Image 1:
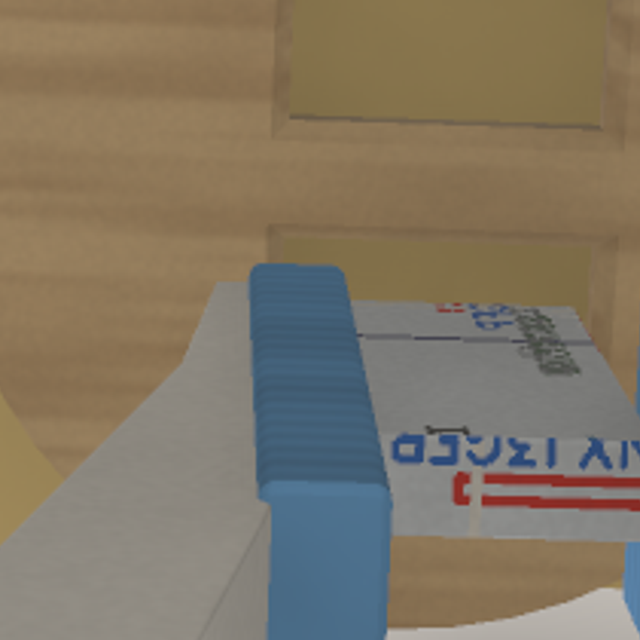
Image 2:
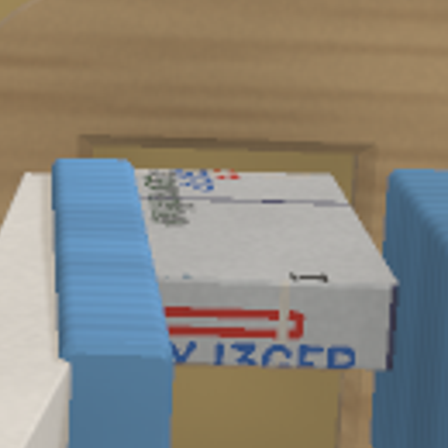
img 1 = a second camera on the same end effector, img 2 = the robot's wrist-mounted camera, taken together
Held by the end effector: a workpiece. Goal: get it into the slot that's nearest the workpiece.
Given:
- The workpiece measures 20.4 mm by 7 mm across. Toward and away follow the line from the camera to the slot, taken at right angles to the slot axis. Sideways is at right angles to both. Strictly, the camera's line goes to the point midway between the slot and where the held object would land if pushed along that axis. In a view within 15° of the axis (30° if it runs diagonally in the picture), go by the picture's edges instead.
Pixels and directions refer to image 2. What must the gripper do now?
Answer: It's lined up and straight, so push it straight in.
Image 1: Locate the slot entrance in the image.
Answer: (438, 320)
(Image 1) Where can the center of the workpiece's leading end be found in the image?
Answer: (445, 343)
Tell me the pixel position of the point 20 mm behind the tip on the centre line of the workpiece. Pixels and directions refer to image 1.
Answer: (475, 428)
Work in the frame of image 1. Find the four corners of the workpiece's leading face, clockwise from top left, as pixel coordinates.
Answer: (322, 298), (572, 305), (567, 389), (318, 381)
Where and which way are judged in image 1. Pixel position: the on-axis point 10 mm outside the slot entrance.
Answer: (452, 358)
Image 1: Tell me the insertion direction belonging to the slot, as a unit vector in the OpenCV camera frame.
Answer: [0.00, -0.16, 0.99]
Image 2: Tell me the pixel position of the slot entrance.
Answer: (224, 216)
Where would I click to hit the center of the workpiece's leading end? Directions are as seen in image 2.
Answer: (221, 205)
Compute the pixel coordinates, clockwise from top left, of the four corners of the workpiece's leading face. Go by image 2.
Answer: (116, 166), (330, 173), (326, 244), (113, 237)
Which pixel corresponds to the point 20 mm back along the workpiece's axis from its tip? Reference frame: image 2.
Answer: (246, 274)
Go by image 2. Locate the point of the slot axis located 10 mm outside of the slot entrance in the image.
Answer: (236, 248)
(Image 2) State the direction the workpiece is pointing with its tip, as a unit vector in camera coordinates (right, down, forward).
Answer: [0.00, -0.16, 0.99]
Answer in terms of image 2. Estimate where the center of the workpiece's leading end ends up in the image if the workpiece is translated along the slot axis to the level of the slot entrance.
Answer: (220, 201)
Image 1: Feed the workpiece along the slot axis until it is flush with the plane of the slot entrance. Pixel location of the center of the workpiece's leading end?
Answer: (443, 338)
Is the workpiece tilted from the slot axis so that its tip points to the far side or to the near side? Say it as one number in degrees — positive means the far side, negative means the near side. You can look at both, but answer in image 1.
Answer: 0
